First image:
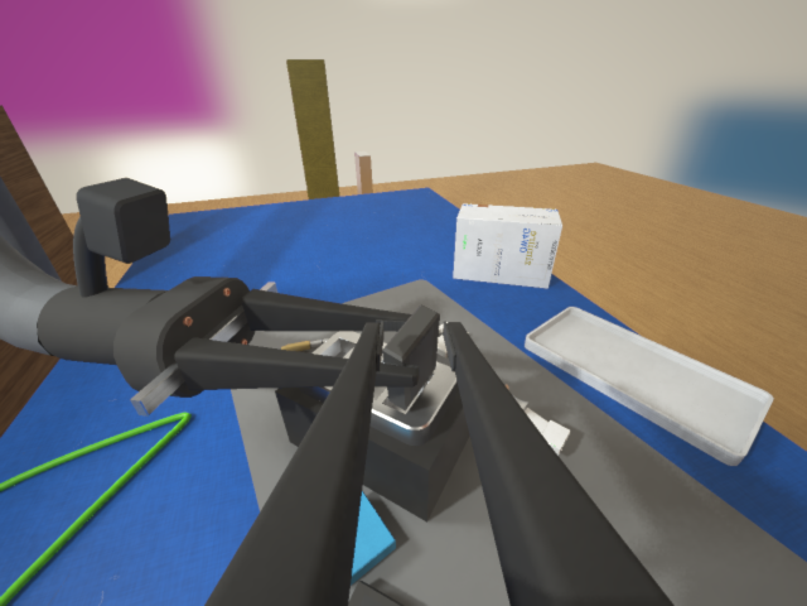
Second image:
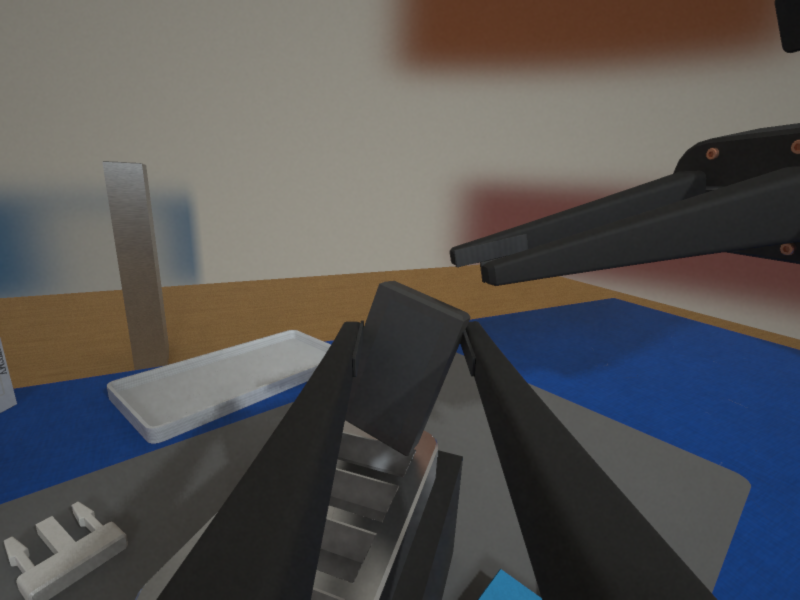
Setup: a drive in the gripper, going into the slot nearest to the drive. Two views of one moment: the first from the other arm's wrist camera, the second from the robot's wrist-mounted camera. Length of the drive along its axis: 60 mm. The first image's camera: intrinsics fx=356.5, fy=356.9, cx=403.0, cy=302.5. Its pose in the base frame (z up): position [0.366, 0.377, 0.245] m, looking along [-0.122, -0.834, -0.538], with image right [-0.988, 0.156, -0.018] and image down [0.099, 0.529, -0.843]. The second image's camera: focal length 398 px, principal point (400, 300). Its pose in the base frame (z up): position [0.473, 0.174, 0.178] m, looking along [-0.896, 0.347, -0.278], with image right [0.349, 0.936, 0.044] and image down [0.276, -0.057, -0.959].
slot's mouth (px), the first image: (409, 387)
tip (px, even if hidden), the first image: (413, 385)
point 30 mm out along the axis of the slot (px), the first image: (409, 352)
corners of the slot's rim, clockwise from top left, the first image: (412, 365), (433, 373), (405, 413), (382, 403)
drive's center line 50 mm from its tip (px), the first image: (412, 340)
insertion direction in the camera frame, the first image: [0.02, 0.84, 0.54]
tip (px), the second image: (375, 430)
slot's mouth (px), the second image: (363, 450)
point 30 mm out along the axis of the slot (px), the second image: (364, 384)
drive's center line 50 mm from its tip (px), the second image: (417, 320)
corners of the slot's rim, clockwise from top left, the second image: (330, 428), (415, 450), (402, 476), (310, 451)
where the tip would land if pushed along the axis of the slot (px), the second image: (374, 446)
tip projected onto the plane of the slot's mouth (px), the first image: (413, 393)
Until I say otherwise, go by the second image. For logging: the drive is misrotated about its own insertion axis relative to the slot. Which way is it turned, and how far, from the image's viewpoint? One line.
clockwise 5 degrees
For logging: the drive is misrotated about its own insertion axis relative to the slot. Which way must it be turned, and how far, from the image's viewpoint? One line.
counterclockwise 5 degrees
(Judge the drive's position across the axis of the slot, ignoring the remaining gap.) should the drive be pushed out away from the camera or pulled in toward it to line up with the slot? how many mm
pulled in toward the camera, 2.9 mm
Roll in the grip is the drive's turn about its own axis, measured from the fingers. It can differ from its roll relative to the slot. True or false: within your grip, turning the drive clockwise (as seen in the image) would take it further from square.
True
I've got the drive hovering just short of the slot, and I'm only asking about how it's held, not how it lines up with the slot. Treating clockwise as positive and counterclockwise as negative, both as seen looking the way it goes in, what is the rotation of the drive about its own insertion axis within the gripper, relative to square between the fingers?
23°
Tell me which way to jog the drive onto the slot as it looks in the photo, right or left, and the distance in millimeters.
Left, 4.5 millimeters
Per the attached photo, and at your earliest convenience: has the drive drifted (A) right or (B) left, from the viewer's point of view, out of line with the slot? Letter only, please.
A
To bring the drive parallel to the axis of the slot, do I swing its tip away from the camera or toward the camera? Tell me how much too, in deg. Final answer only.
away, 2°
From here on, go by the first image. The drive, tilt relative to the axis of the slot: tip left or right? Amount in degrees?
0°
